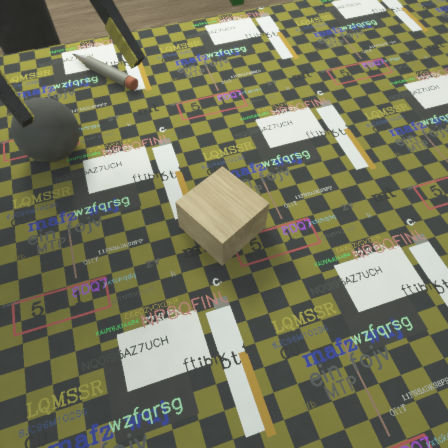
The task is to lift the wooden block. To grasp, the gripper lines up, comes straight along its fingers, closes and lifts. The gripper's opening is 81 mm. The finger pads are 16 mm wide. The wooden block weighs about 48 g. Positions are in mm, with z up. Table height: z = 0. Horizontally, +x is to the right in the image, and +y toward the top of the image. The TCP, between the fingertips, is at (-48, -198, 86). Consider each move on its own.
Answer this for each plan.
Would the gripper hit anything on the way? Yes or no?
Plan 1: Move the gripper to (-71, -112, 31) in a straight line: Yes
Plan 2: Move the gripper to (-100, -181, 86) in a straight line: No
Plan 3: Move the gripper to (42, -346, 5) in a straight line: Yes
